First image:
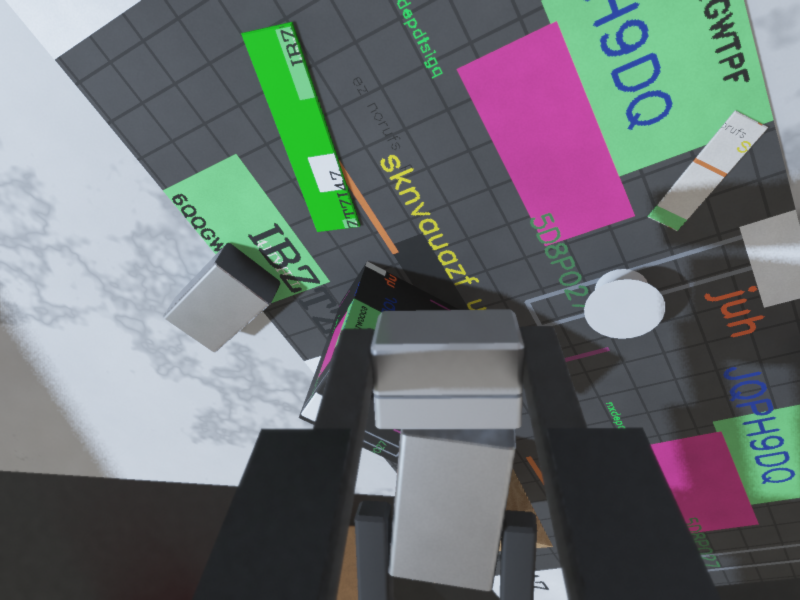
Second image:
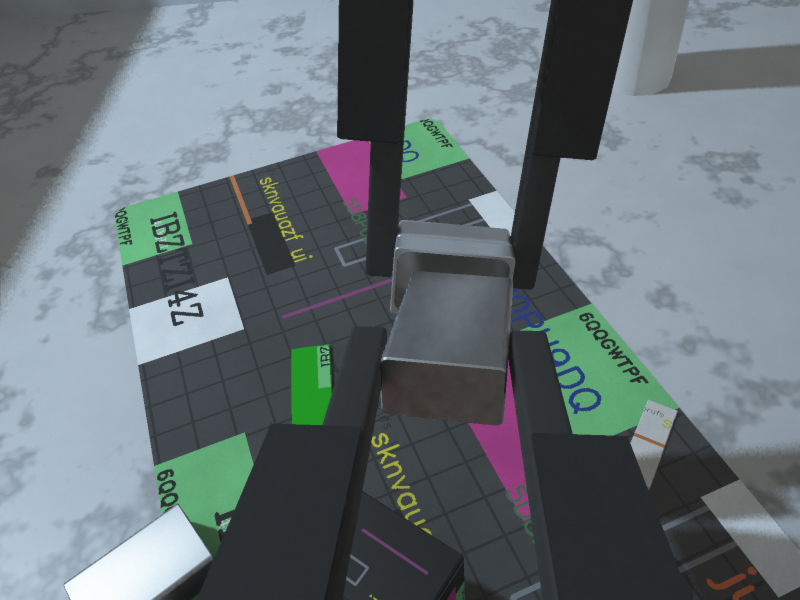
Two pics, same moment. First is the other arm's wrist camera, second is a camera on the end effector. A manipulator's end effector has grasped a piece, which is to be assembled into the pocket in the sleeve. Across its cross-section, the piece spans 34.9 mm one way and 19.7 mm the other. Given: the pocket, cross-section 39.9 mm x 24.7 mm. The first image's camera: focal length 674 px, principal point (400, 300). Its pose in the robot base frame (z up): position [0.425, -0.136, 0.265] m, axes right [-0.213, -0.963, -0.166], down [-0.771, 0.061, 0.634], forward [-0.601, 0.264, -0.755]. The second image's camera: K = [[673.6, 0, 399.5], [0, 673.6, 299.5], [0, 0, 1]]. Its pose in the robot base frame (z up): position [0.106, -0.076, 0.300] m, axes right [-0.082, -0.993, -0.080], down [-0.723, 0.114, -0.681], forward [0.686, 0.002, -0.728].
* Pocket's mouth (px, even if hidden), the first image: (447, 405)
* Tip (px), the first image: (459, 424)
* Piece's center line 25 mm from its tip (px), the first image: (451, 490)
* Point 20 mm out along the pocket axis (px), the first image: (448, 460)
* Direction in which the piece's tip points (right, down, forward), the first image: [0.07, -0.93, -0.37]
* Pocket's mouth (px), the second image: (451, 286)
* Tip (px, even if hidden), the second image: (460, 299)
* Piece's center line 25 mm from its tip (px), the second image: (453, 336)
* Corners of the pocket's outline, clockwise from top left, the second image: (397, 250), (512, 260), (502, 321), (393, 311)
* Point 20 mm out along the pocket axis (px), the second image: (451, 314)
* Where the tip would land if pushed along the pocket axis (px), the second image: (460, 289)
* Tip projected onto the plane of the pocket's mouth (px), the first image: (459, 404)
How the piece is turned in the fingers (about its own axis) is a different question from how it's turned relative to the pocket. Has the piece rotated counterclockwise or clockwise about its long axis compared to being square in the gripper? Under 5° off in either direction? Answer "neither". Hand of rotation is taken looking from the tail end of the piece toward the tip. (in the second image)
neither
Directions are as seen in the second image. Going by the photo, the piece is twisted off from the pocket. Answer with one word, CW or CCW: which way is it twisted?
CCW
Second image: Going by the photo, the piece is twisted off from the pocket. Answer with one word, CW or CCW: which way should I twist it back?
CW
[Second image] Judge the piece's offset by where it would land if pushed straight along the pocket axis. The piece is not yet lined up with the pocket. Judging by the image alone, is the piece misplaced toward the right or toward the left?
Toward the right
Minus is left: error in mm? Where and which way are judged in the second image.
3.3 mm
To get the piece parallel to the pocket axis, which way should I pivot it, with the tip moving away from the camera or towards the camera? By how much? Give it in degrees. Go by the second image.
1° towards
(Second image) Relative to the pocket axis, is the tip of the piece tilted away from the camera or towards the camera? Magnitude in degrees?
1° away
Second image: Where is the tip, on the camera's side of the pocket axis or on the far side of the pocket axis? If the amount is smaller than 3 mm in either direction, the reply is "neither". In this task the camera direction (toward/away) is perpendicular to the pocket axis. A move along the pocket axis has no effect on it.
neither
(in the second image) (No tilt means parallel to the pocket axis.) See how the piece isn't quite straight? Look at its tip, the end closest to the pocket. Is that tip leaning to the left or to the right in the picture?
Right
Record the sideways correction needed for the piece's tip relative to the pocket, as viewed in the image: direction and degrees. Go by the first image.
Left, 7°
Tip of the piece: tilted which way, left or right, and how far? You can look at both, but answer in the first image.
7° to the right
